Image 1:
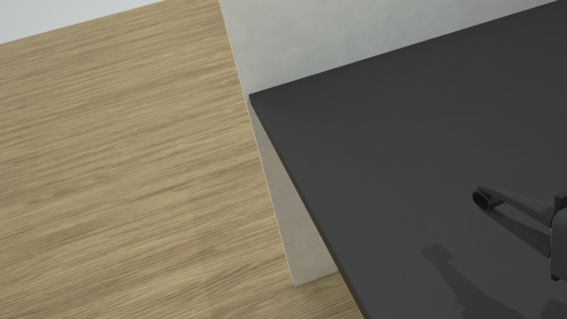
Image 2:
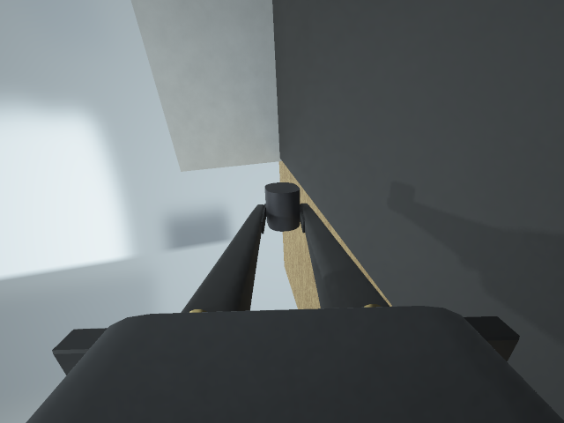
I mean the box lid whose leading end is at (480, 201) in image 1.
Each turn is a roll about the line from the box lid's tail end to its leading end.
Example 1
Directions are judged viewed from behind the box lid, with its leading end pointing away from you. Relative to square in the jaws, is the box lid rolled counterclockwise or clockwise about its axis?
counterclockwise
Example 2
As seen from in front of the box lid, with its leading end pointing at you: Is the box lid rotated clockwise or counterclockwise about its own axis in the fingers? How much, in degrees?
clockwise, 11°
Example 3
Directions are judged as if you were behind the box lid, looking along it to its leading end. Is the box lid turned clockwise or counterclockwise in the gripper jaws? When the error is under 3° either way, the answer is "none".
counterclockwise
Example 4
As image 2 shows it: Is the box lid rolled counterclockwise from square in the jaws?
yes
